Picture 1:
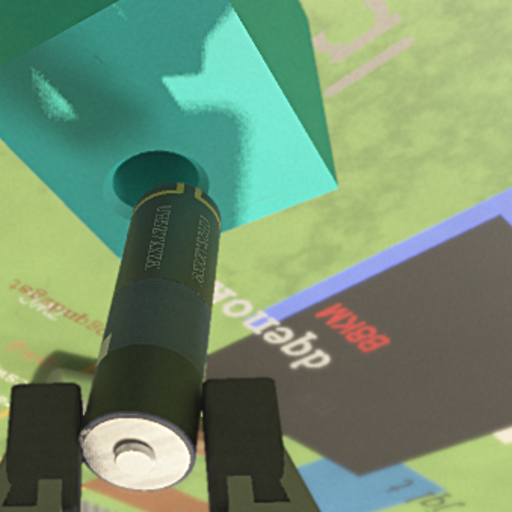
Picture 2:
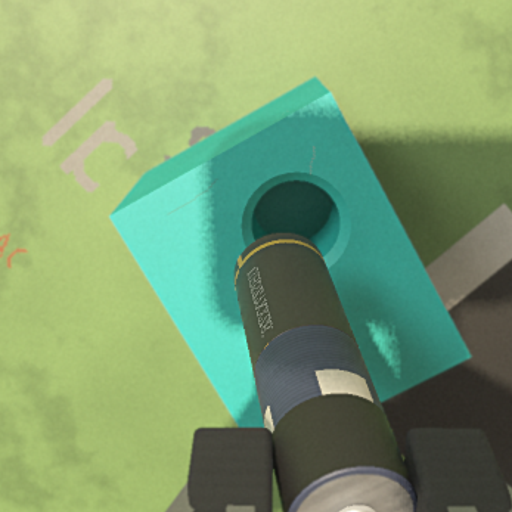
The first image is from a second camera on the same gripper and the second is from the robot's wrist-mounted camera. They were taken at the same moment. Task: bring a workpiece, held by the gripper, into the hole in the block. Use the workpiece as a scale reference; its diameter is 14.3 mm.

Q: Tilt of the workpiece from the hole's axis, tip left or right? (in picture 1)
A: right
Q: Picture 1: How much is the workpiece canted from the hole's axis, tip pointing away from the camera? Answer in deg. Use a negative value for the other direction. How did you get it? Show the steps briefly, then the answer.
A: If it were straight, the workpiece would be seen about 50° from end-on
It's seen about 34° from end-on
Its rear end leans 50 - 34 = 16° closer to the camera, so its tip points farther from the camera
Final answer: 16
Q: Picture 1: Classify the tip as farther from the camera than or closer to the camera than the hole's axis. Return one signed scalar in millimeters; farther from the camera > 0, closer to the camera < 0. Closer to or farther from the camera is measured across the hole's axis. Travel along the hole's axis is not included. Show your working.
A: Picture 1: tip at (176, 220), hole at (155, 189)
Picture 2: tip at (279, 272), hole at (296, 226)
Let g be the gap along the axis, d the offset away from picture 1's camera, and s the offset to the right in picture 1
s ≈ 3.1 mm
In picture 1 it looks 5.1 mm out along the axis: 0.74 g + 0.68 d - 0.01 s = 5.1
In picture 2 it looks 6.6 mm out along the axis: 0.23 g - 0.97 d - 0.11 s = 6.6
Solving: g = 11.1 mm, d = -4.5 mm
Final answer: -4.5
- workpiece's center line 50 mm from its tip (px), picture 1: (135, 455)
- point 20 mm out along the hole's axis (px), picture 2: (301, 257)
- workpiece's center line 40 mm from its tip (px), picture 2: (333, 453)
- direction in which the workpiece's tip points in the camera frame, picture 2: [-0.13, -0.50, 0.85]
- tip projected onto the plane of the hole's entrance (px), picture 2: (278, 253)
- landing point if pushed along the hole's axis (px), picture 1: (173, 168)
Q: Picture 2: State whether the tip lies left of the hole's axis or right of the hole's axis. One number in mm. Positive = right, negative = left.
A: -2.9
